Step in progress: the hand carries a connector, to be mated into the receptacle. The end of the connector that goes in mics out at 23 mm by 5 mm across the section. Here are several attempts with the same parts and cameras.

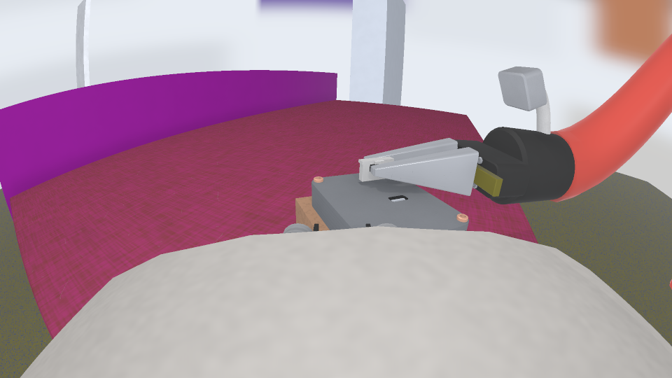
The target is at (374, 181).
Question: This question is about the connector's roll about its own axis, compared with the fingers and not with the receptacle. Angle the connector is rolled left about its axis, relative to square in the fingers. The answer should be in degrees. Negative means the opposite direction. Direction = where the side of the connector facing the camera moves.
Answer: -14

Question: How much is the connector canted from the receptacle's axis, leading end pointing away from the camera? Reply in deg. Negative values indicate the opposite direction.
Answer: 0

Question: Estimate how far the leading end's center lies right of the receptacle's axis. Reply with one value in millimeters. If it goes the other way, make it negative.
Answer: 0.0

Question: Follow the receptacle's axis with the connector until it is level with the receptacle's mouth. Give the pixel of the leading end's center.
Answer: (374, 181)

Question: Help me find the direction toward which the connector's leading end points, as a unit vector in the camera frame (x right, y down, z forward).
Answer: [-0.03, 0.92, 0.39]

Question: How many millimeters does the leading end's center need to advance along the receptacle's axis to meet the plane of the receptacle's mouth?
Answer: 2.3 mm

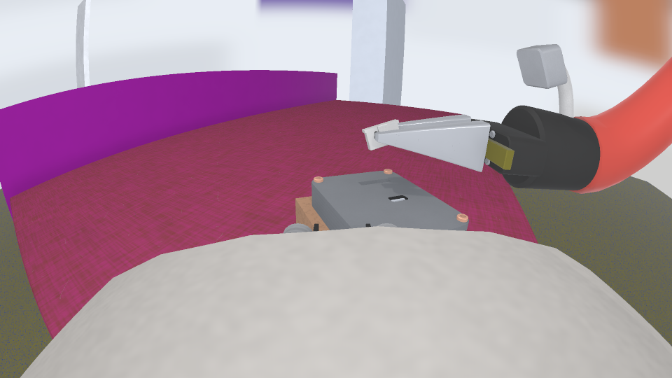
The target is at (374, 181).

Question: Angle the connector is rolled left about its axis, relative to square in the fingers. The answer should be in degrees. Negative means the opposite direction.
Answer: -13

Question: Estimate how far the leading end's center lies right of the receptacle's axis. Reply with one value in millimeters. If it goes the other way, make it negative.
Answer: 4.8

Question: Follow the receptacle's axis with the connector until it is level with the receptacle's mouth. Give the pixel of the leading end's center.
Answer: (381, 181)

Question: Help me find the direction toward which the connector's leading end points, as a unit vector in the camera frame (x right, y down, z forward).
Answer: [0.28, 0.89, 0.35]

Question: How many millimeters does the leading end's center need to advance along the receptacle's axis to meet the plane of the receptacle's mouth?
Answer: 26.0 mm

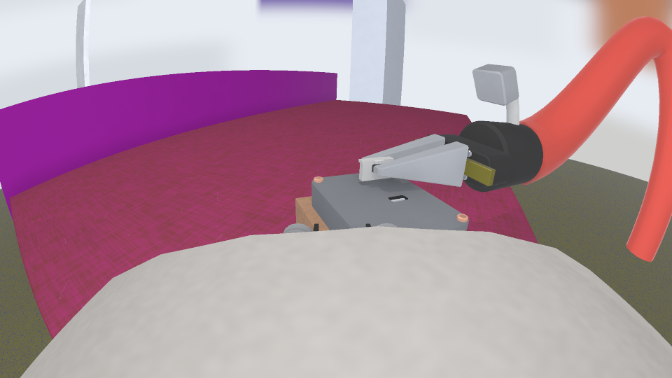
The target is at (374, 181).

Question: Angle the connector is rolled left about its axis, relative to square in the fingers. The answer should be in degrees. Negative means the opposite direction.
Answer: 0

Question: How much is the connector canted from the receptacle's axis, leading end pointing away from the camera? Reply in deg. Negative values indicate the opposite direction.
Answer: 0

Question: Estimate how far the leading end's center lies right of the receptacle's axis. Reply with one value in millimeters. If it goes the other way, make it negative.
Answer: 0.0

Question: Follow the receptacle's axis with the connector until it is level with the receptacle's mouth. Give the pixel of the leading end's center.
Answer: (374, 181)

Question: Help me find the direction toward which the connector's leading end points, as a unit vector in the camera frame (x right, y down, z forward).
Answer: [-0.03, 0.92, 0.39]

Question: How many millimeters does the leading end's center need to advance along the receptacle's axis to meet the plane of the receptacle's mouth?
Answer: 2.4 mm

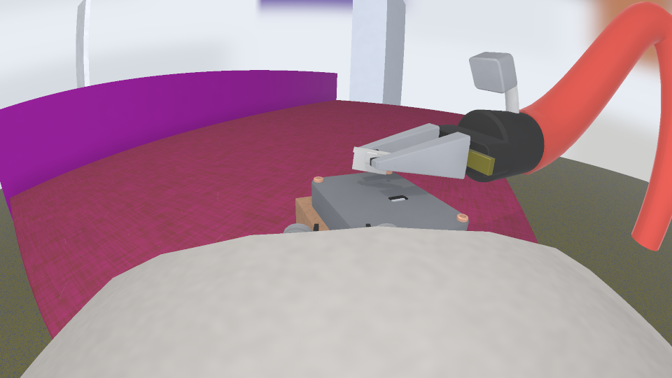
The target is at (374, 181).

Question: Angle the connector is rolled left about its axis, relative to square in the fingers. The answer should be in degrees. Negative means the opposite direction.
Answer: 32

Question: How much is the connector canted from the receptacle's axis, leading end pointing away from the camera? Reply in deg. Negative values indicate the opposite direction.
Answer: 4

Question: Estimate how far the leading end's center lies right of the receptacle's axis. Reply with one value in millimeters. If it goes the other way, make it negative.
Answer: -4.6

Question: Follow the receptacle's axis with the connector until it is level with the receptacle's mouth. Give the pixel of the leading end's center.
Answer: (368, 182)

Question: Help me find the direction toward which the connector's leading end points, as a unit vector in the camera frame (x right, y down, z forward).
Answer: [-0.10, 0.88, 0.47]

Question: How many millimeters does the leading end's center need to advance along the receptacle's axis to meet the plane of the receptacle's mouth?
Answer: 8.4 mm

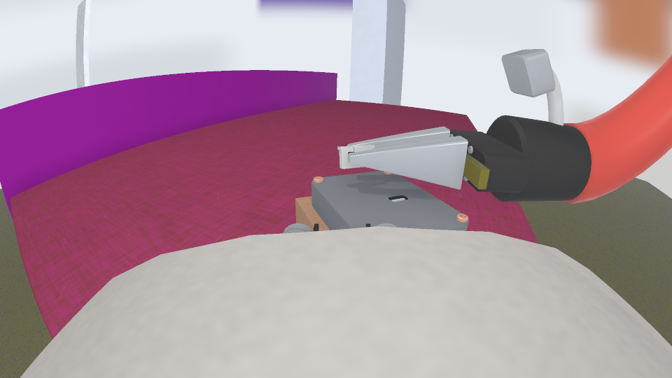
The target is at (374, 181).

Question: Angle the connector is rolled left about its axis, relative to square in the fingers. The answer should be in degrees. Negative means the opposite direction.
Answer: -24

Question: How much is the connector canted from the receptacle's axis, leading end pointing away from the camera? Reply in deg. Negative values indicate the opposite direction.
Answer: -10

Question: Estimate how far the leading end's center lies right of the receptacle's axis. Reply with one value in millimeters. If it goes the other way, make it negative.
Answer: -12.8

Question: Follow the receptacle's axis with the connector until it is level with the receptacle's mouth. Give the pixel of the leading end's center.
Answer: (356, 182)

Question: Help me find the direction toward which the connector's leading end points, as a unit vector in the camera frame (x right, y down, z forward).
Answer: [0.04, 0.97, 0.22]

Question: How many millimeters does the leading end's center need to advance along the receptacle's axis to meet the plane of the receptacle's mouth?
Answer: 11.0 mm

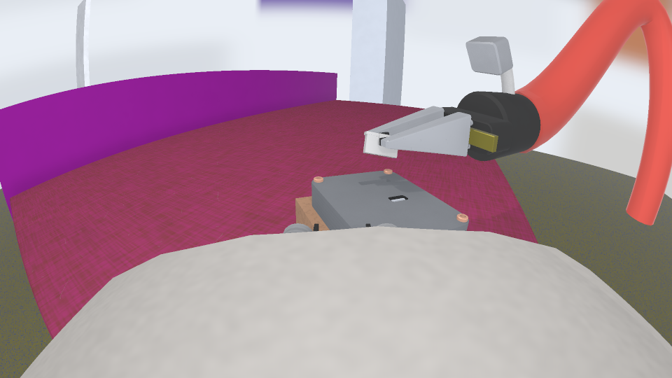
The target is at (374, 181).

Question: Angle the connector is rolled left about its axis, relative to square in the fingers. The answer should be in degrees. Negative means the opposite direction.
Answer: 18

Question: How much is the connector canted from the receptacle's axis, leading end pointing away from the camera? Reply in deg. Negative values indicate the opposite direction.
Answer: -21

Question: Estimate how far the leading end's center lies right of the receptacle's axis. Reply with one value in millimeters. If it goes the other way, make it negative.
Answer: 2.0

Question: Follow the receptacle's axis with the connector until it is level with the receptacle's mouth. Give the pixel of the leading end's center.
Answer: (377, 181)

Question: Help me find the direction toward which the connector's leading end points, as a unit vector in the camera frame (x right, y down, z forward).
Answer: [-0.13, 0.99, 0.04]

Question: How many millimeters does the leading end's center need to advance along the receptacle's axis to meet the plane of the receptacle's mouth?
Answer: 18.7 mm

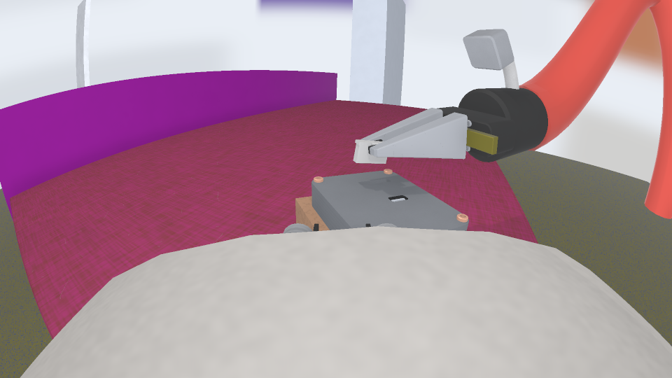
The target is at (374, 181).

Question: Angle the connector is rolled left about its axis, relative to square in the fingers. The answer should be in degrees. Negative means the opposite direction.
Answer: 0

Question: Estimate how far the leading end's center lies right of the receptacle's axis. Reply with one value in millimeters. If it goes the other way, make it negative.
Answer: -4.5

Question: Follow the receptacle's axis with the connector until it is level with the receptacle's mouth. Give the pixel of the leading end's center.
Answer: (368, 182)

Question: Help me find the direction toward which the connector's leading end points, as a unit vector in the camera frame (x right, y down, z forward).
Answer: [-0.16, 0.90, 0.40]

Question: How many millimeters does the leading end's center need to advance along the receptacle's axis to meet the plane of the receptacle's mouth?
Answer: 14.5 mm

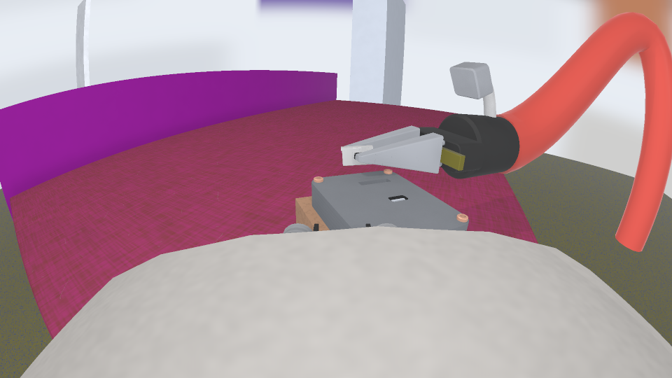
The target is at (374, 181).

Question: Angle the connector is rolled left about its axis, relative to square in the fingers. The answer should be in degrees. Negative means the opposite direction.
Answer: 24

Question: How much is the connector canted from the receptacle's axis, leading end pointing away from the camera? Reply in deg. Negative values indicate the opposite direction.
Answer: -2

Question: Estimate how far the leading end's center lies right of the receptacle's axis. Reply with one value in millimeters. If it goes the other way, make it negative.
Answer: -13.6

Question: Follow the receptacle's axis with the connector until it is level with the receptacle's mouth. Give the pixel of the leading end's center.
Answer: (357, 167)

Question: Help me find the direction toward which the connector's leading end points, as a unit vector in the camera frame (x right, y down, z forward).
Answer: [0.07, 0.94, 0.34]

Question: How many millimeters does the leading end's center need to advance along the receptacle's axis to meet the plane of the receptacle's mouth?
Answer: 2.7 mm
